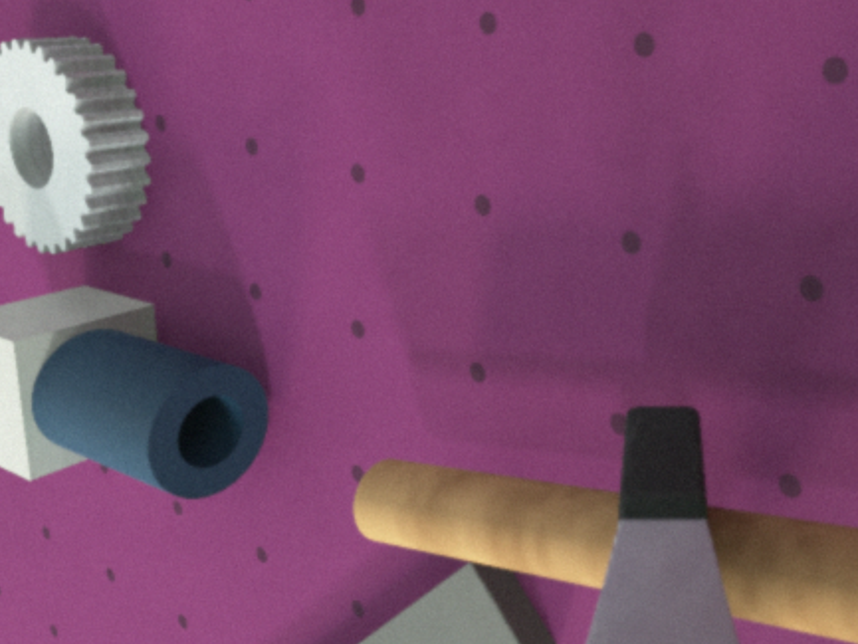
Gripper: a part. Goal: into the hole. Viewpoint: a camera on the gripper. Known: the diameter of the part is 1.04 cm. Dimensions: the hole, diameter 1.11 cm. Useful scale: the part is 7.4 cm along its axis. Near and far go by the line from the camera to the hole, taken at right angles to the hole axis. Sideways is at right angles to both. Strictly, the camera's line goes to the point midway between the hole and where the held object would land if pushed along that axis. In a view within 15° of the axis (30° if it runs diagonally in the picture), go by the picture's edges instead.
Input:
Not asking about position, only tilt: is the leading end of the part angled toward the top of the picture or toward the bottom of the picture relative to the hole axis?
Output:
Down
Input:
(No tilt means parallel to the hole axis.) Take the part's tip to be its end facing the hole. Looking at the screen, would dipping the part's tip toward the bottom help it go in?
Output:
No
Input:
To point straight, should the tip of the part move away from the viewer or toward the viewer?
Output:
toward
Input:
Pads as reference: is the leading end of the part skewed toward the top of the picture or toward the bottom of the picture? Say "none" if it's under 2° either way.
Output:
Down
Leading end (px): (385, 499)
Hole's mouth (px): (211, 431)
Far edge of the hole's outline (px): (238, 441)
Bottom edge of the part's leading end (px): (371, 539)
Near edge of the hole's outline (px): (182, 421)
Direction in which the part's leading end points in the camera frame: [-0.83, 0.04, 0.55]
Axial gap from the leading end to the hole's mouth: 38.8 mm
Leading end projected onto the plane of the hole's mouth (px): (204, 432)
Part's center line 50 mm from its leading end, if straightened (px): (718, 621)
